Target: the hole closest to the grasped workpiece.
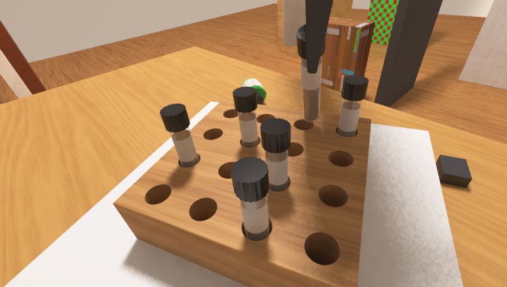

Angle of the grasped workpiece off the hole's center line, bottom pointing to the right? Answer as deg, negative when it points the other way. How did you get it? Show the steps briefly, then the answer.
Bottom at (311, 116)
30 mm back along its center line: (311, 90)
If it were straight, that would be at (313, 81)
The difference has a component of 2.0 px to the left
At about 1.45 px/mm, that's 2.0 / 1.45 = 1.4 mm
Its rear end leans asin(1.4 / 30) = 3° that way, so its bottom points to the right
Answer: +3
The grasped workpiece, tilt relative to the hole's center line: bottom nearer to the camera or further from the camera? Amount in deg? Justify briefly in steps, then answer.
If it were straight, the grasped workpiece would be seen about 58° from end-on
It's seen about 37° from end-on
Its rear end leans 58 - 37 = 21° nearer to the camera, so its bottom points further from the camera
Answer: Further, 21°
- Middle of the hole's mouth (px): (303, 124)
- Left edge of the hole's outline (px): (293, 124)
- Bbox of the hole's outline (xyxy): [293, 119, 313, 130]
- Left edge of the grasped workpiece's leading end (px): (303, 116)
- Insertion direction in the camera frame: [0.08, 0.79, 0.61]
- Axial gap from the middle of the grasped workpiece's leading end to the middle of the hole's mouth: 8.0 mm
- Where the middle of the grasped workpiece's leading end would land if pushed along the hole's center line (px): (310, 124)
